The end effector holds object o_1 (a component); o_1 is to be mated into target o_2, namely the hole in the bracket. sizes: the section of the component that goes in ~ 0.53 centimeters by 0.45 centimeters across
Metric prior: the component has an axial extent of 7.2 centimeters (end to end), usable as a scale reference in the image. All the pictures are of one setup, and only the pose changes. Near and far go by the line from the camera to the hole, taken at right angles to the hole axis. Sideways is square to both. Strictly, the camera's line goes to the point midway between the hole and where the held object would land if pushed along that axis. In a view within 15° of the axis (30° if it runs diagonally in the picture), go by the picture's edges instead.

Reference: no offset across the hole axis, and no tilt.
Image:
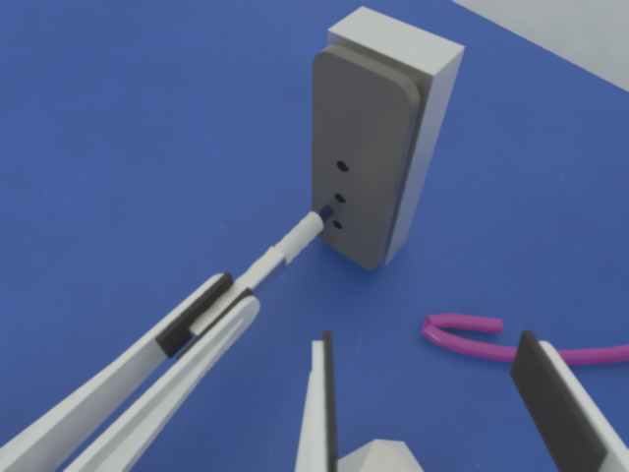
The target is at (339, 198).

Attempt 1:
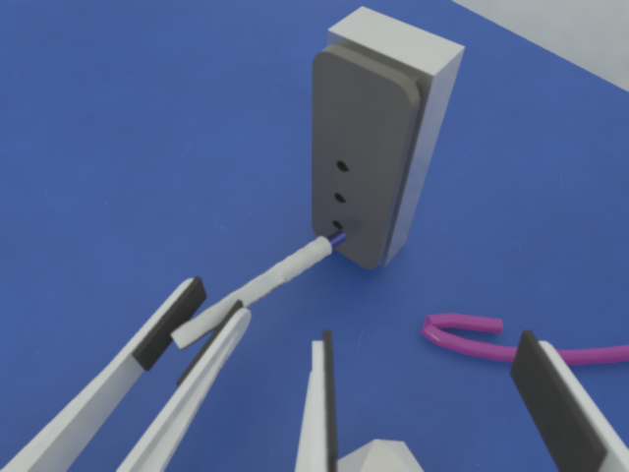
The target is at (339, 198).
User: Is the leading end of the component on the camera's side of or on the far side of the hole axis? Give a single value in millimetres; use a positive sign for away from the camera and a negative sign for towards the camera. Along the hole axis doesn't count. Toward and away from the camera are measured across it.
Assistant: -5.3
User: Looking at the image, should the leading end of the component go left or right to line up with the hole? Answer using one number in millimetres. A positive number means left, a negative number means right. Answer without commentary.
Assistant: 10.9
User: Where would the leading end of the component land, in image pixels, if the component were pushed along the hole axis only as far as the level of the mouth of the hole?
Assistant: (363, 211)
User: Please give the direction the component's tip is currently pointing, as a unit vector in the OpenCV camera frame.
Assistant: [0.79, -0.50, 0.37]

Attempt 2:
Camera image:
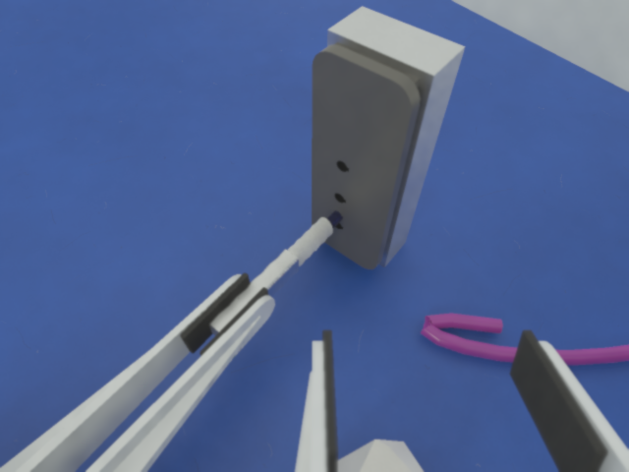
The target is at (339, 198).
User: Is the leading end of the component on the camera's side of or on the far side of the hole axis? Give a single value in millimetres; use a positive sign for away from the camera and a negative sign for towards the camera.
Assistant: 9.9
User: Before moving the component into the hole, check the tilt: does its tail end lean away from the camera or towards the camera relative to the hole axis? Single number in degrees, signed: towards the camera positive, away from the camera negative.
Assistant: 1.0
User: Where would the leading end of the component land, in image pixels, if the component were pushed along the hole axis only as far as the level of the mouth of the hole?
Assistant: (338, 214)
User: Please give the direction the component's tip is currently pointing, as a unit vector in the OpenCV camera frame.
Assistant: [0.63, -0.62, 0.47]

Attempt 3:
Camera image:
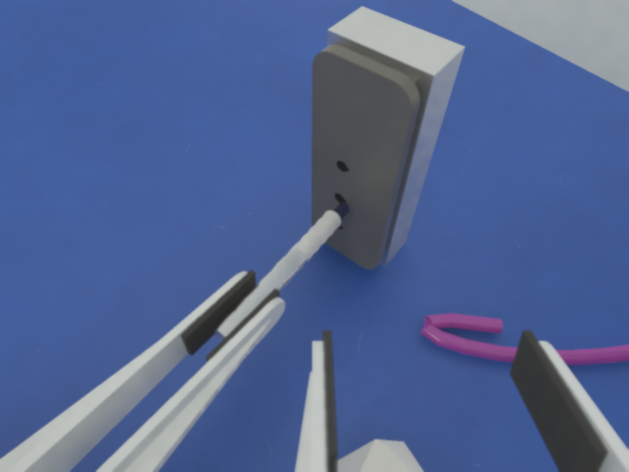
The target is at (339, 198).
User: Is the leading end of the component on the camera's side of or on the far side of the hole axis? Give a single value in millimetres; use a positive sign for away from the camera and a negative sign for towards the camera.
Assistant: -1.6
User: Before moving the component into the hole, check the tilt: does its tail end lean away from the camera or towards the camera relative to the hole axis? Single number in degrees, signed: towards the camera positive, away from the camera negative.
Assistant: 1.3
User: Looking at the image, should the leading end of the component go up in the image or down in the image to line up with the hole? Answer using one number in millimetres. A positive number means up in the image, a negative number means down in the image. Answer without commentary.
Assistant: 3.9
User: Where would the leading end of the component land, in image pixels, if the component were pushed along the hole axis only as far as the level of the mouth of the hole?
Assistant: (347, 203)
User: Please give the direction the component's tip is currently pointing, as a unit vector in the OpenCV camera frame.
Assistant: [0.59, -0.65, 0.48]

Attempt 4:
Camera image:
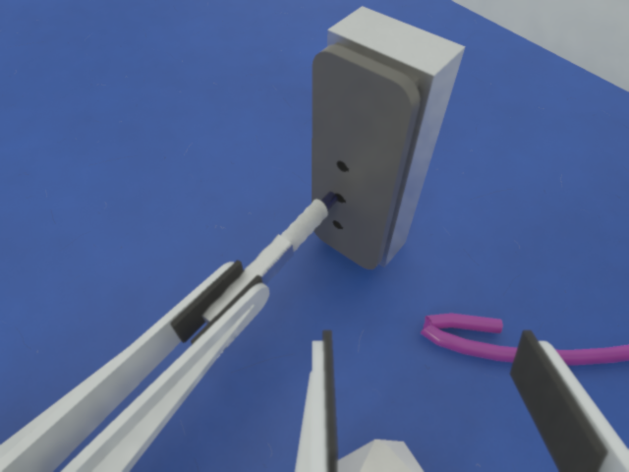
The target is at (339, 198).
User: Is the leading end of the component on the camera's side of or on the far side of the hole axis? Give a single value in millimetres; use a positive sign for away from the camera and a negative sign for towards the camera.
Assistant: 1.9
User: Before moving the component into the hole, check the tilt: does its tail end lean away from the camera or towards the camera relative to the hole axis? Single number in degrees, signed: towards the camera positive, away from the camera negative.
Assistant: -2.2
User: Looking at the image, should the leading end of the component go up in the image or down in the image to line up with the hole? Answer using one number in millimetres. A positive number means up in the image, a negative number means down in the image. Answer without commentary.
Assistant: -2.7
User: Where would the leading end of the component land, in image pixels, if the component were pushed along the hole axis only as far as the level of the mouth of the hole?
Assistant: (333, 195)
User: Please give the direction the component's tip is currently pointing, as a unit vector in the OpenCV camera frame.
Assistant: [0.61, -0.67, 0.42]
